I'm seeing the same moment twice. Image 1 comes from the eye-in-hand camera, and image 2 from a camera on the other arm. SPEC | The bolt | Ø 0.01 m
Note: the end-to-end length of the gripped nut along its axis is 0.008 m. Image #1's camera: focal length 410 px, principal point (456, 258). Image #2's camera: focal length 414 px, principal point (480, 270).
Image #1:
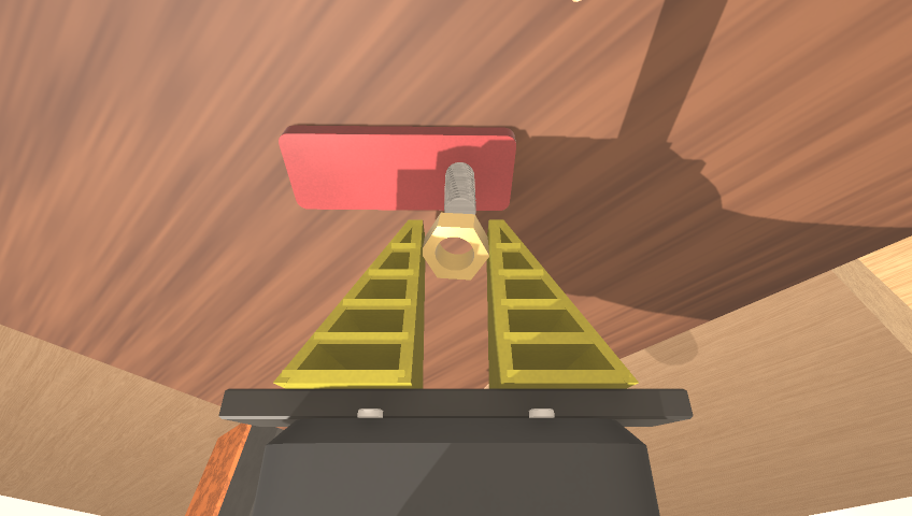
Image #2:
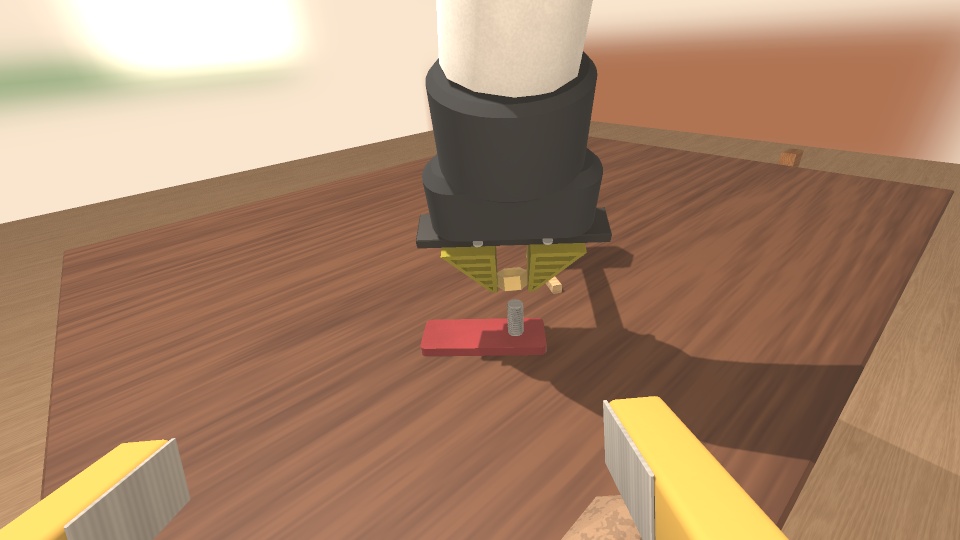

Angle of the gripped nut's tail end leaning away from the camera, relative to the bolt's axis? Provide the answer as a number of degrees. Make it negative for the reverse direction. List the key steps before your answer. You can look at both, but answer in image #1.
If it were straight, the gripped nut would be seen about 40° from end-on
It's seen about 29° from end-on
Its tail end leans 40 - 29 = 11° closer to the camera, so its leading end points farther from the camera
Answer: -11
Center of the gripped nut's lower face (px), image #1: (457, 238)
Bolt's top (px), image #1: (460, 211)
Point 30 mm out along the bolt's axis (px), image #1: (461, 282)
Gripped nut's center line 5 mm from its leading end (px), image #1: (455, 247)
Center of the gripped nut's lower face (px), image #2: (513, 285)
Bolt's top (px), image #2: (515, 303)
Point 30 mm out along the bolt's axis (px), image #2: (514, 259)
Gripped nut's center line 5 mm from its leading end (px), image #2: (512, 277)
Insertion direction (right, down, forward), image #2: [0.06, 0.87, 0.49]
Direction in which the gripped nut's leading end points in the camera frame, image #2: [0.13, 0.94, 0.32]
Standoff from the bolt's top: 12.7 mm
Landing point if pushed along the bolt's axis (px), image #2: (513, 303)
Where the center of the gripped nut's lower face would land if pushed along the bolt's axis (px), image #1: (457, 211)
